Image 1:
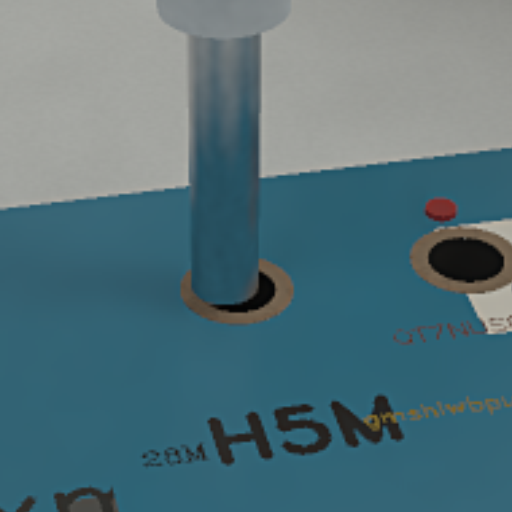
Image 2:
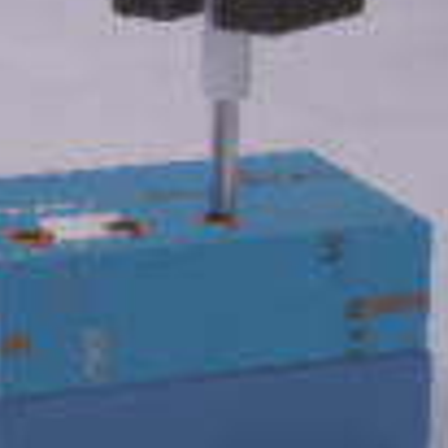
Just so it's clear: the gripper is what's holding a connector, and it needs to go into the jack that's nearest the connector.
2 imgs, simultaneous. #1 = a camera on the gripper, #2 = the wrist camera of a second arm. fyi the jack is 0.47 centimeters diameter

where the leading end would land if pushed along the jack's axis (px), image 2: (221, 216)
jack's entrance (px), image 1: (236, 289)
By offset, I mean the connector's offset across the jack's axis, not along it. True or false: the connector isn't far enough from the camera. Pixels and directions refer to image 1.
True
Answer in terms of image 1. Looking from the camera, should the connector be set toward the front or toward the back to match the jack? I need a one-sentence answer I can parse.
It should be set toward the back.
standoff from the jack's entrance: 0 mm
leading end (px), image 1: (224, 293)
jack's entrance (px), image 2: (217, 217)
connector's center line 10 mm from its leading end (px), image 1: (224, 142)
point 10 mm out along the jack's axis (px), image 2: (218, 151)
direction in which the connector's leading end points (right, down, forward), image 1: [0.01, 0.70, 0.71]
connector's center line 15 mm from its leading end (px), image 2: (225, 115)
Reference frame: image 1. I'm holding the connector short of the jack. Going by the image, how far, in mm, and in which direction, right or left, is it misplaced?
1 mm, left
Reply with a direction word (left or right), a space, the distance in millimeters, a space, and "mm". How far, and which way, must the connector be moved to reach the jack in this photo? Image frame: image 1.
right 1 mm
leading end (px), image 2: (221, 214)
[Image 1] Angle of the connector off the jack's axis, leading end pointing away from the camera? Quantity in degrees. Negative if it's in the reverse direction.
-2
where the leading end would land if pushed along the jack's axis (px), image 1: (224, 296)
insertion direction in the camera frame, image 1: [-0.01, 0.67, 0.74]
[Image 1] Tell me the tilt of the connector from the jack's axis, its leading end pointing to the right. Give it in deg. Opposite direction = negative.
1
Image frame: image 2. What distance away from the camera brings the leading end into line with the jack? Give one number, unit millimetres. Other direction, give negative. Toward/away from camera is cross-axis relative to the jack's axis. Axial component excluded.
-1
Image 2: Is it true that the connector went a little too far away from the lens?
Yes
